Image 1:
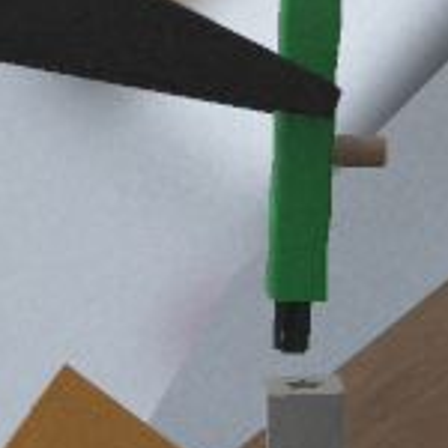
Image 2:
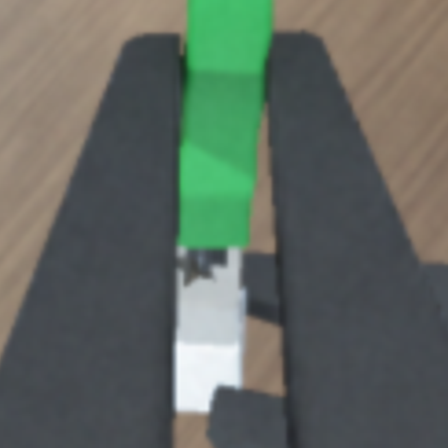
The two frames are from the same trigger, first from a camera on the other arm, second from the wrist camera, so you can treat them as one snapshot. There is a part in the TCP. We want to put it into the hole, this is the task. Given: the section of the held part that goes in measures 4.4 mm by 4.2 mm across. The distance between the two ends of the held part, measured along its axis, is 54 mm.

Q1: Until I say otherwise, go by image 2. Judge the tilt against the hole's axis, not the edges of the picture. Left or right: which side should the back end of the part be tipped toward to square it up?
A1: Left
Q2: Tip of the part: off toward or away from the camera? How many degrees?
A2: Toward, 3°
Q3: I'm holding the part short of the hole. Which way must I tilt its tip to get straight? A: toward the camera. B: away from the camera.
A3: B
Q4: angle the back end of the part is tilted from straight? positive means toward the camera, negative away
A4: -3°
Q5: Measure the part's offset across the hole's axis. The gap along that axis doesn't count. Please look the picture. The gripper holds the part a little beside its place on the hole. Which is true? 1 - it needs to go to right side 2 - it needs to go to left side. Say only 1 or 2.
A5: 2
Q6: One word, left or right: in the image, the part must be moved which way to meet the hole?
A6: left
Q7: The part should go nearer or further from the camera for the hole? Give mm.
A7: Further, 1.6 mm.
